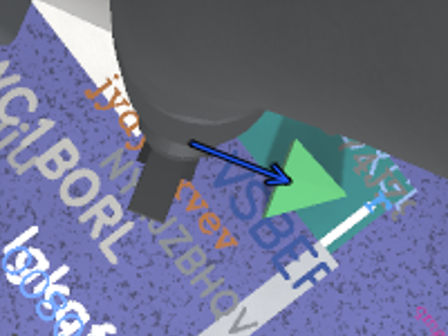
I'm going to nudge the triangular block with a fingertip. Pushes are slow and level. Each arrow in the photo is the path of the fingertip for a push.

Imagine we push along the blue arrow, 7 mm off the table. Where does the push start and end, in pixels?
From (192, 143) to (287, 180)

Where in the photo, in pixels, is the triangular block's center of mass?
(300, 184)

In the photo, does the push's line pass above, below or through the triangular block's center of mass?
Through it

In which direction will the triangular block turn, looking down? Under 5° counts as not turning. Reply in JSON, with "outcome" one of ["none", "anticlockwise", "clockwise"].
{"outcome": "none"}
